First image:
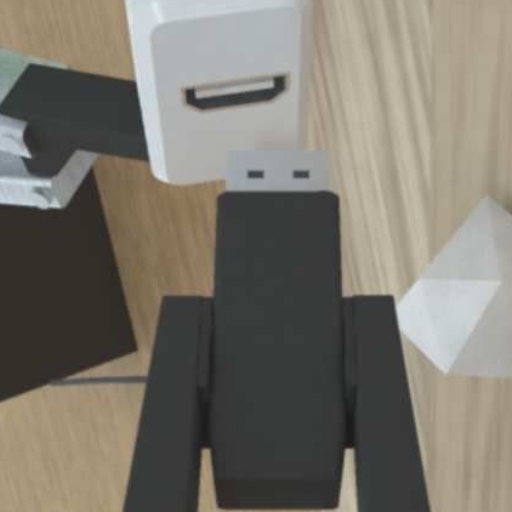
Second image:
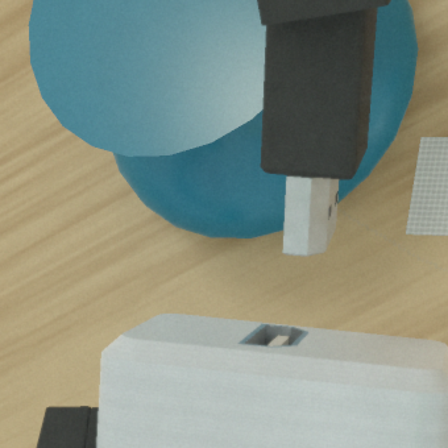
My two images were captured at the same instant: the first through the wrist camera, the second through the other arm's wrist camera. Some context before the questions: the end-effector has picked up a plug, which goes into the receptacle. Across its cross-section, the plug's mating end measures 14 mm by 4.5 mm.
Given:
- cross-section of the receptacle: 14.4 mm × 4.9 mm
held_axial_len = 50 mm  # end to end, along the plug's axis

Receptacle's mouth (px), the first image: [236, 93]
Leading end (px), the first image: [278, 160]
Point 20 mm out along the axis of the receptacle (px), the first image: [261, 205]
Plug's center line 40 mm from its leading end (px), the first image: [277, 420]
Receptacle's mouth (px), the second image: [276, 336]
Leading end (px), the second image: [311, 239]
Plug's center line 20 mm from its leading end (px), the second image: [321, 61]
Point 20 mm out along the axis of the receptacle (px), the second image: [290, 157]
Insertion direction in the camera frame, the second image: [-0.08, 0.97, 0.21]
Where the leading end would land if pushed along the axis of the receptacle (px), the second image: [303, 333]
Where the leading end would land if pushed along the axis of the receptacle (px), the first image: [264, 101]

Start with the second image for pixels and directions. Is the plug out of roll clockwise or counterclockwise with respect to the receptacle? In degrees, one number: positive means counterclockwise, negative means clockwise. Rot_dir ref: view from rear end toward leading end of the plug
0.8

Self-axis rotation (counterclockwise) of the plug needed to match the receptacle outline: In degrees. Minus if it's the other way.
-0.8

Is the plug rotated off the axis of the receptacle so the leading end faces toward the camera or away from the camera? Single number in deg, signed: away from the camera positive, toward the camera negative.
11.0

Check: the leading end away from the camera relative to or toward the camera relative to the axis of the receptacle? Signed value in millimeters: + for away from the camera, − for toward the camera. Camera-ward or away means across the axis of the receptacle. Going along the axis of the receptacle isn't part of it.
3.7

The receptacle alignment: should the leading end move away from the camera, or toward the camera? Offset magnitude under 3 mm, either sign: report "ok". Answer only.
Toward

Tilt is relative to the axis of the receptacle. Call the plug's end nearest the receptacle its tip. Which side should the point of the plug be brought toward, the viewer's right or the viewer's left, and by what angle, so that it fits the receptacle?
The viewer's left, 1.6°

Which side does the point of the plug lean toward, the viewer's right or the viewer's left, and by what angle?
The viewer's right, 1.6°

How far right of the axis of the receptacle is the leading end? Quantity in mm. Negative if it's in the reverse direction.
3.0

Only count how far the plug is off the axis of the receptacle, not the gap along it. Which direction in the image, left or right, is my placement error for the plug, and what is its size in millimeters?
Right, 3.0 mm
